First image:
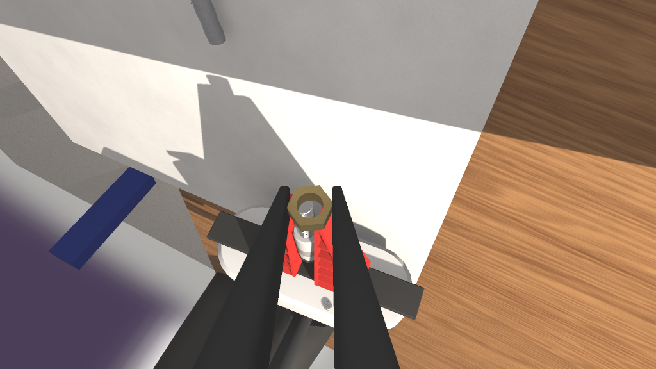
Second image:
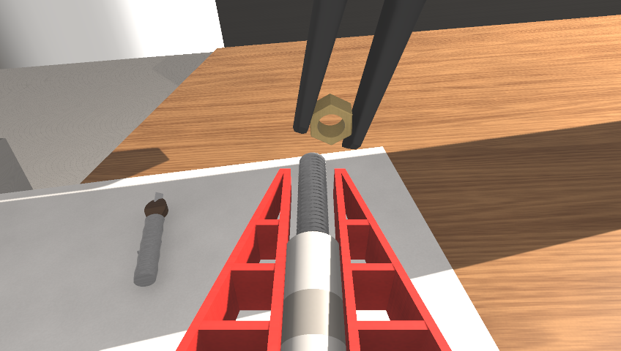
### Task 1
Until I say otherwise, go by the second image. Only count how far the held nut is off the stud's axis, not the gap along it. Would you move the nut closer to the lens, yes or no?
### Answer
No
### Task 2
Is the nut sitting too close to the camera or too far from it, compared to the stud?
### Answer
Too close
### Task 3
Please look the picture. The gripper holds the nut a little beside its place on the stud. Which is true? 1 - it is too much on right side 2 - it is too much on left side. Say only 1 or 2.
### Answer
1
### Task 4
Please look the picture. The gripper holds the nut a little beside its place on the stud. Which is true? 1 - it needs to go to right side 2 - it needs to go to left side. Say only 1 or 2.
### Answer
2
